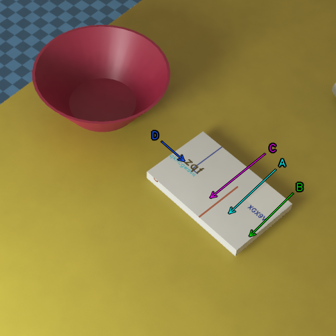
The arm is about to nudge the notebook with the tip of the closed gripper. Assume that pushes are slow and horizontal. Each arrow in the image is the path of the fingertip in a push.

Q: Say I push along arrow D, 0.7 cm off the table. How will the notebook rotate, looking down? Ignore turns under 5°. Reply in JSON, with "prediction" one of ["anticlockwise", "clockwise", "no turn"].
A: {"prediction": "no turn"}
